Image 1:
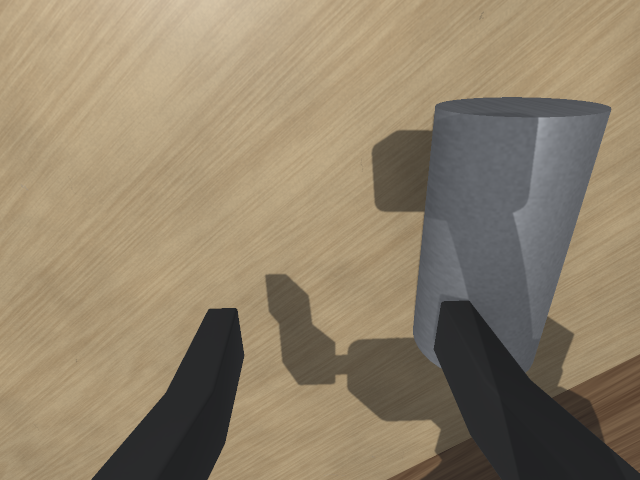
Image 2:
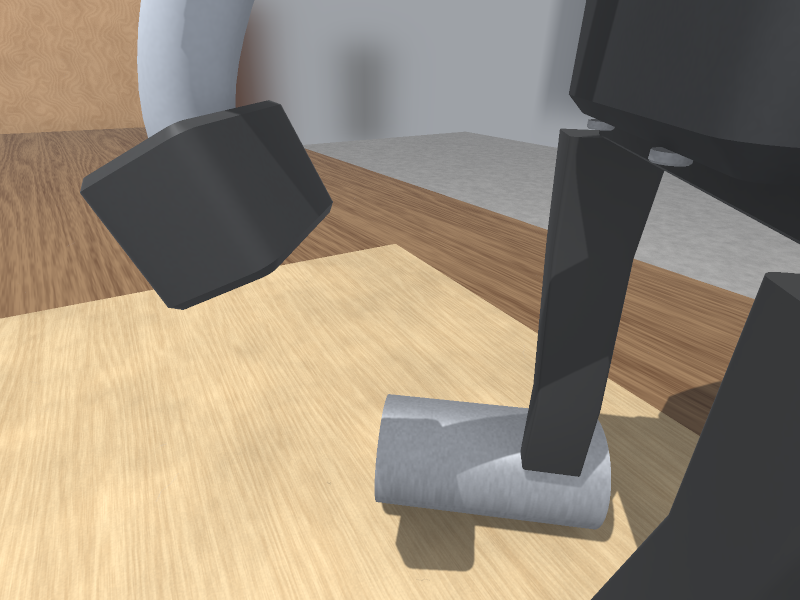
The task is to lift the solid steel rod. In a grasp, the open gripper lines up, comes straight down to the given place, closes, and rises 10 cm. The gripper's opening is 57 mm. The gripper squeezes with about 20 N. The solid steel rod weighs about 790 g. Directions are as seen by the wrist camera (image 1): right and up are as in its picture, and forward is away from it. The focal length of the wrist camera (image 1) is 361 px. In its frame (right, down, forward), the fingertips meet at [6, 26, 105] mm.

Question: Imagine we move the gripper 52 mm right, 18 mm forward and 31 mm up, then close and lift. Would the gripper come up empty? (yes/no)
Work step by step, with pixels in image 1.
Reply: Open fingertips: [405, 227] and [572, 222]
Their height above the table: 9 mm
Way in: clear.
The fingers overlap it by 32 mm from their tips.
Width at the pads: 40 mm
Once gripped, the pads press on it head-on.
Weight: about 790 g
Center of mass: [489, 240], 0 mm horizontally from the middle of where it's gripped
The pads can hold that.
Answer: no
